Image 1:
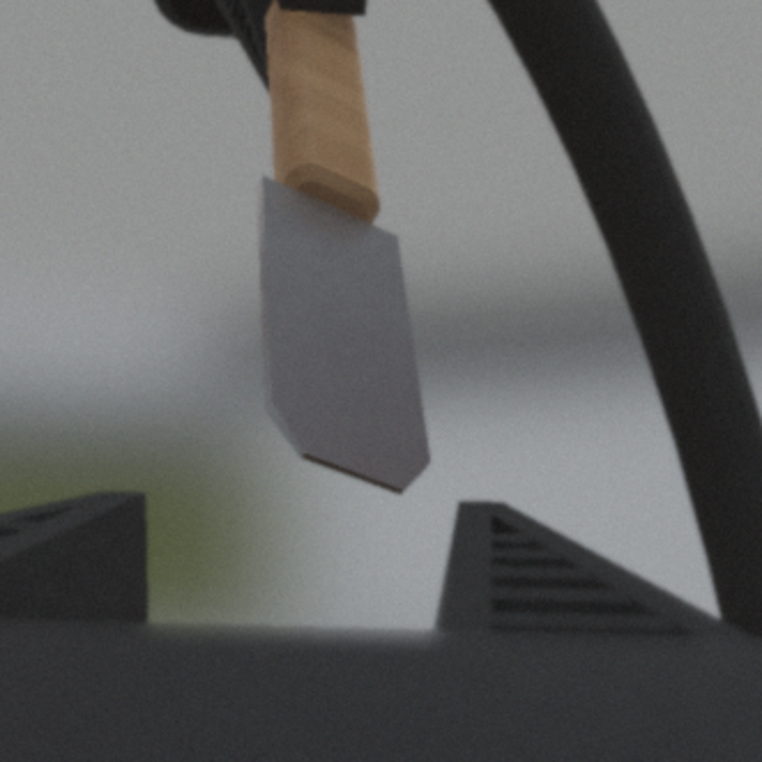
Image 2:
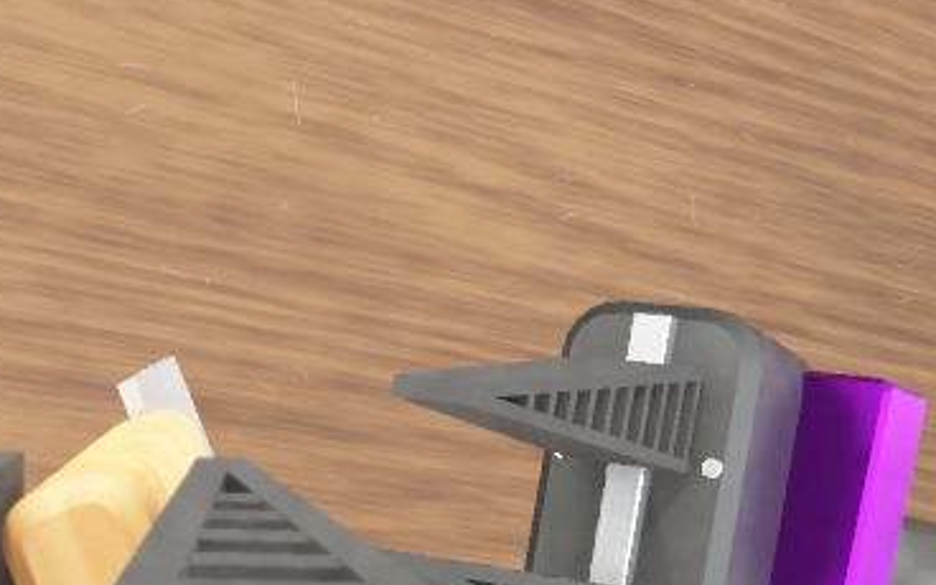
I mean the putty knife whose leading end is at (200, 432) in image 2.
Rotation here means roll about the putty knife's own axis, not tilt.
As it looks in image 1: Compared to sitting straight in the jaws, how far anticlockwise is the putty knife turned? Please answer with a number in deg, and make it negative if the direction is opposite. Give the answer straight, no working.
-22
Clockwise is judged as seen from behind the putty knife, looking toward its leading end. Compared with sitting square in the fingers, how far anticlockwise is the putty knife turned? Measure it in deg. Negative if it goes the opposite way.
22
